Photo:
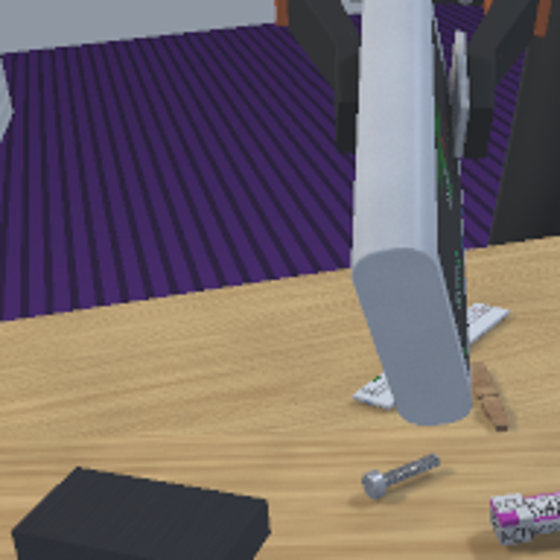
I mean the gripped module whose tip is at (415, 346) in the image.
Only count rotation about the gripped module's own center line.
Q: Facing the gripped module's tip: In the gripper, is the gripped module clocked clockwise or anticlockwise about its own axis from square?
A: anticlockwise
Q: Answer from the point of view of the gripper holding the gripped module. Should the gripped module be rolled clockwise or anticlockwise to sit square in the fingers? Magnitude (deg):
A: anticlockwise, 15.6°
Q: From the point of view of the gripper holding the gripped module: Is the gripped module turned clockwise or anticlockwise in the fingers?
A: clockwise
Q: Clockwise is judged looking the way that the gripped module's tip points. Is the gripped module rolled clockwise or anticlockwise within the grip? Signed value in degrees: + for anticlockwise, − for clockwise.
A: -15.6
